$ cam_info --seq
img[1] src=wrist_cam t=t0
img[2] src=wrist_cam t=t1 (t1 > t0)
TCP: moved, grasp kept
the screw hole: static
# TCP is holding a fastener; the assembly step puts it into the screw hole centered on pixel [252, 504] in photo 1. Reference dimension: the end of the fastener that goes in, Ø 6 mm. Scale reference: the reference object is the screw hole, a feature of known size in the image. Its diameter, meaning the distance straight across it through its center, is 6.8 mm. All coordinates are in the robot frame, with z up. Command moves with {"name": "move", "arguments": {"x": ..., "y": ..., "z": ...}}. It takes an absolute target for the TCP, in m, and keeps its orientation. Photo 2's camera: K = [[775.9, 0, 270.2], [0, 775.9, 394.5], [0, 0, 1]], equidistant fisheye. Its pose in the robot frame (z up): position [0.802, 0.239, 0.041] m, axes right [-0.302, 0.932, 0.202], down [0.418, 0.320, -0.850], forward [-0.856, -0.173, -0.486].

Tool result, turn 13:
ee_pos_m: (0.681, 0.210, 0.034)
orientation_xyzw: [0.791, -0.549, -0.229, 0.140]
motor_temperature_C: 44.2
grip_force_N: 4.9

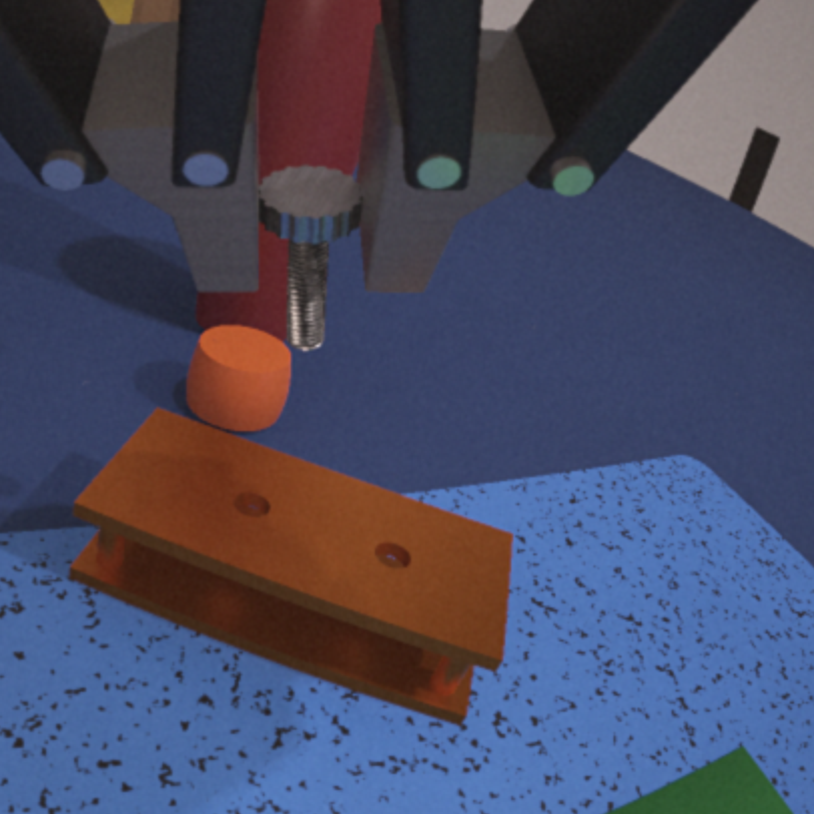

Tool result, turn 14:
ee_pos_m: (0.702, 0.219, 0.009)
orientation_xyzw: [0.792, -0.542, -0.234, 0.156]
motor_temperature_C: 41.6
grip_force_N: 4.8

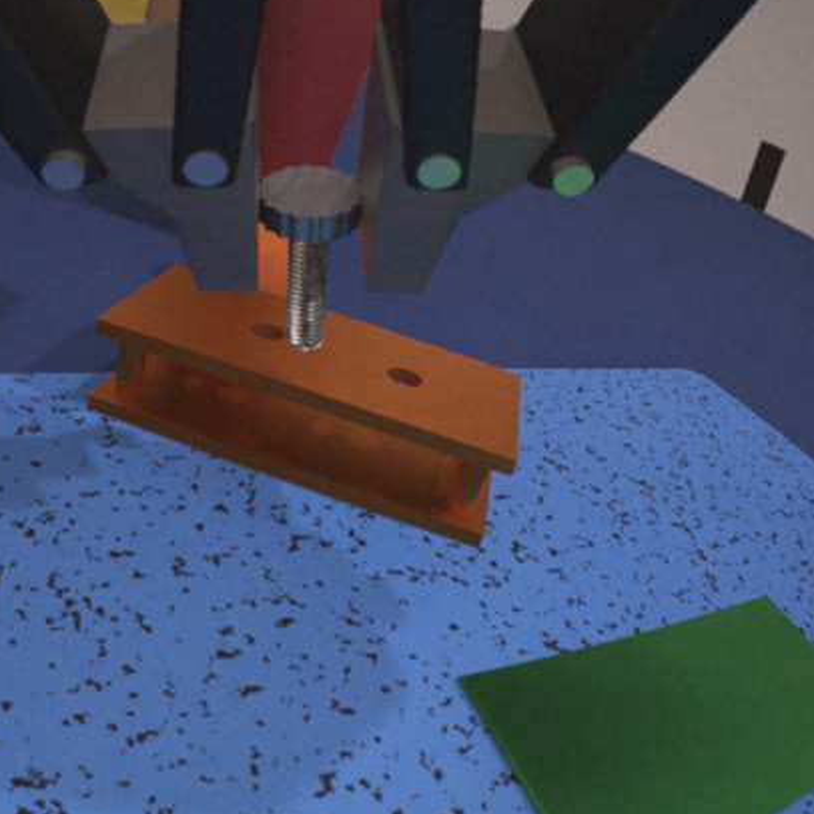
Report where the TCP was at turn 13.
(0.681, 0.210, 0.034)
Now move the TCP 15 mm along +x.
{"name": "move", "arguments": {"x": 0.717, "y": 0.219, "z": 0.009}}
